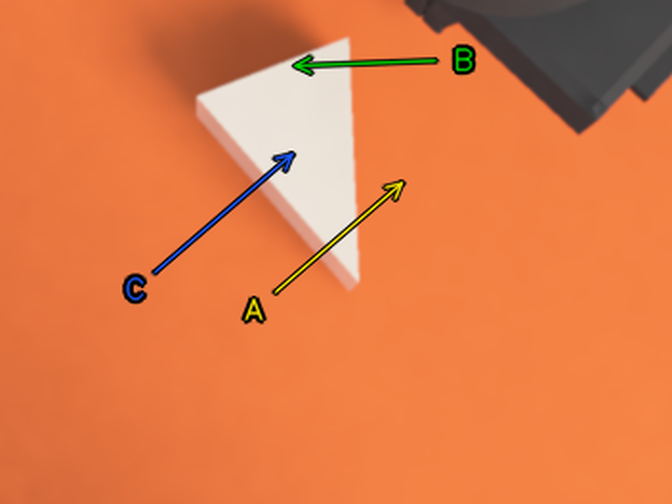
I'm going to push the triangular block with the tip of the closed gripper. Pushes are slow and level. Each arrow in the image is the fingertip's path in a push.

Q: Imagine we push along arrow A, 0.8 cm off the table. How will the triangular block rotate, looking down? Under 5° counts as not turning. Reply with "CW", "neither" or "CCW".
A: CCW
